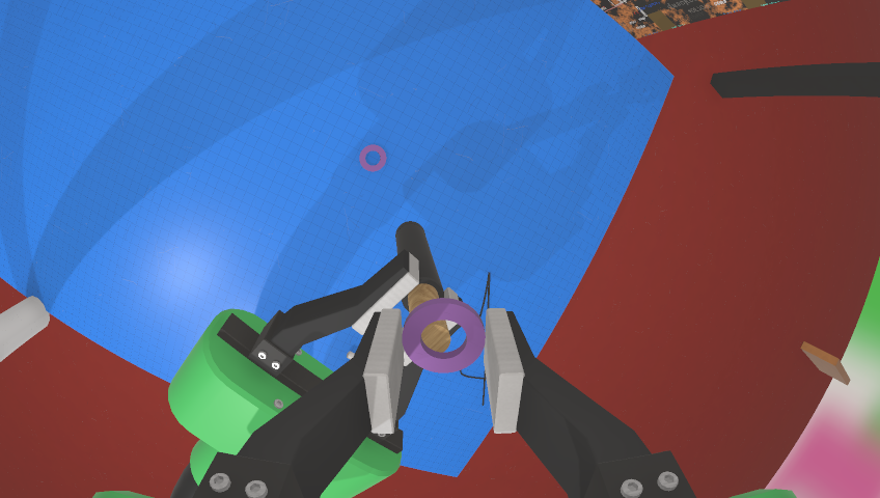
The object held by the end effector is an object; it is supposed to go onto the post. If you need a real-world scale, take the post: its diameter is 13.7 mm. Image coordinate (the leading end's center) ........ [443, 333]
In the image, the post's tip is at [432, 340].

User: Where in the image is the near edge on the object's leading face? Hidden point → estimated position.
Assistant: [435, 298]
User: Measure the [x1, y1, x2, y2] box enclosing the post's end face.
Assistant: [413, 324, 450, 356]
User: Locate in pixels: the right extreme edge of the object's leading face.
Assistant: [483, 326]
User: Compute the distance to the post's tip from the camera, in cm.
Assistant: 14.6 cm
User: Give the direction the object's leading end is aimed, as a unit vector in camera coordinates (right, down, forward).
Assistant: [0.01, -0.33, 0.94]
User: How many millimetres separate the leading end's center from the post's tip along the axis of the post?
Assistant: 3.2 mm
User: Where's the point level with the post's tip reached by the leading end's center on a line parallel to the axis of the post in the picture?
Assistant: [442, 329]
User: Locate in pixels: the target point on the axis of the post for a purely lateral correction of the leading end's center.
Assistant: [433, 345]
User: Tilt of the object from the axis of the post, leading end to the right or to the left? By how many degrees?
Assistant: Right, 8 degrees
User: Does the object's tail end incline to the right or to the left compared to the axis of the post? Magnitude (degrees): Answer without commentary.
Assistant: Left, 8 degrees
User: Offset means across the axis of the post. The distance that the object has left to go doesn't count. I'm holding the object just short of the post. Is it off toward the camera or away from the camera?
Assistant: It's off toward the camera.
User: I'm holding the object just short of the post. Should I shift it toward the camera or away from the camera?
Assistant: I should shift it away from the camera.
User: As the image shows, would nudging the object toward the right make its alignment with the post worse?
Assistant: Yes
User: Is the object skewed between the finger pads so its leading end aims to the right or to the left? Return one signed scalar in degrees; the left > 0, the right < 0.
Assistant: 0
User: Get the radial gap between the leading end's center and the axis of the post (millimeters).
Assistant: 6.0 mm
